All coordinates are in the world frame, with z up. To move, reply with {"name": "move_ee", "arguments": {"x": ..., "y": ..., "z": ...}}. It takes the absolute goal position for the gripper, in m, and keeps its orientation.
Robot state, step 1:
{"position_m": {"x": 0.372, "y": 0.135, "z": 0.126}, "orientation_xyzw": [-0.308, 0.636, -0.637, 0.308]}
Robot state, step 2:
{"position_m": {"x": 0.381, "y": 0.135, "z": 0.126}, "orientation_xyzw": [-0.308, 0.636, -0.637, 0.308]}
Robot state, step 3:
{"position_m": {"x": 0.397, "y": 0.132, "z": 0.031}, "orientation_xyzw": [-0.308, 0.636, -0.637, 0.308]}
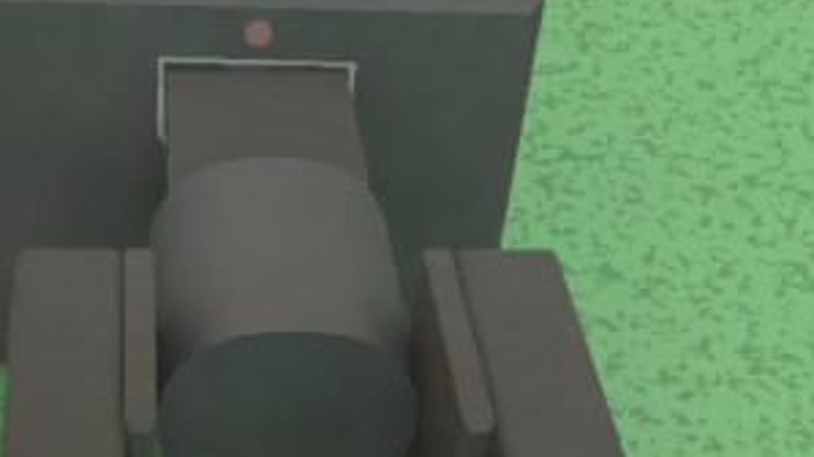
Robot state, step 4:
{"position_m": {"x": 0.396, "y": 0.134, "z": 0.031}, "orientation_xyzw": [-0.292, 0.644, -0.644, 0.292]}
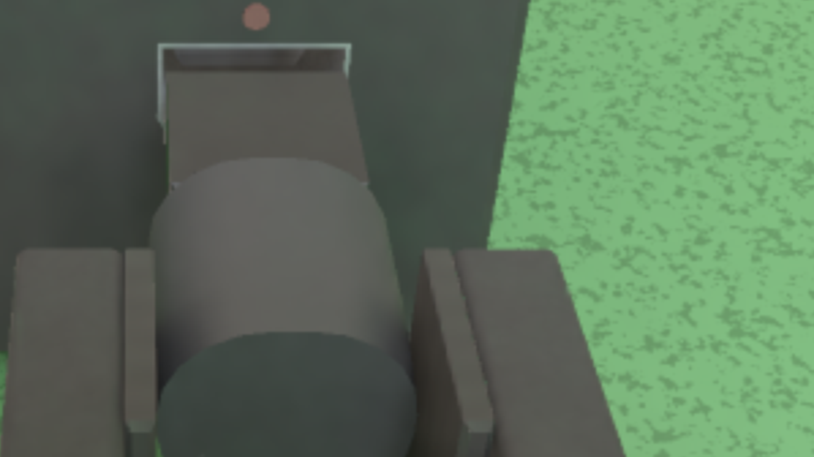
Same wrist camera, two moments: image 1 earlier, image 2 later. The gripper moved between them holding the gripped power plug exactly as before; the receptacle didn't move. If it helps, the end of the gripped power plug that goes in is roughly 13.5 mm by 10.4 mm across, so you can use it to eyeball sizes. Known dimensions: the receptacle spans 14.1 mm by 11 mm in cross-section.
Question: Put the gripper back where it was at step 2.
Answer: {"name": "move_ee", "arguments": {"x": 0.381, "y": 0.135, "z": 0.126}}

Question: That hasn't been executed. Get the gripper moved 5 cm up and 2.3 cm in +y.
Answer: {"name": "move_ee", "arguments": {"x": 0.396, "y": 0.157, "z": 0.081}}
